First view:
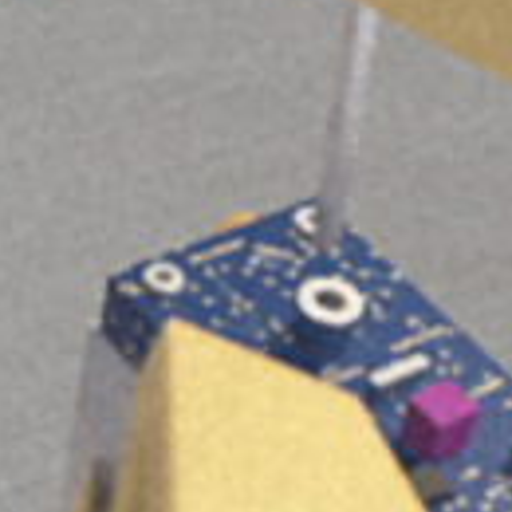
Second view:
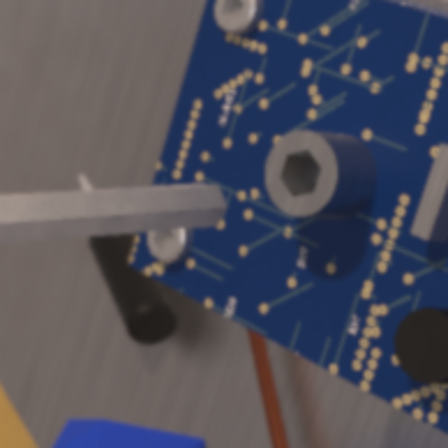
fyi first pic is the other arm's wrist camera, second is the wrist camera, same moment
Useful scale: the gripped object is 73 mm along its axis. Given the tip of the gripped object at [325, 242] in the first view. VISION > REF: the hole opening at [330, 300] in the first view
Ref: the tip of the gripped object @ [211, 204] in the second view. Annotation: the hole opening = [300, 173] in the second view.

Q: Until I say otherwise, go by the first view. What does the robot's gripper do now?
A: Tilt the gripped object's tail end 4° to the right and 4° further from the camera, pivoting on its tip. Roll it 16° anticlockwise, as seen from its tail end. Move the gripped object 3 mm to the right and 3 mm further from the camera. Then slide it straight in.
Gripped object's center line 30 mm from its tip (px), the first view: [352, 67]
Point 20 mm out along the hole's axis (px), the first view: [359, 187]
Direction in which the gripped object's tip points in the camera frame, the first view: [-0.07, 0.70, 0.71]
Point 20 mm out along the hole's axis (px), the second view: [166, 161]
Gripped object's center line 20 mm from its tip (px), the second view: [60, 214]
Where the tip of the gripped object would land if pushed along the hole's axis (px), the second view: [289, 209]
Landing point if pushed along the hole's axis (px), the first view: [309, 309]
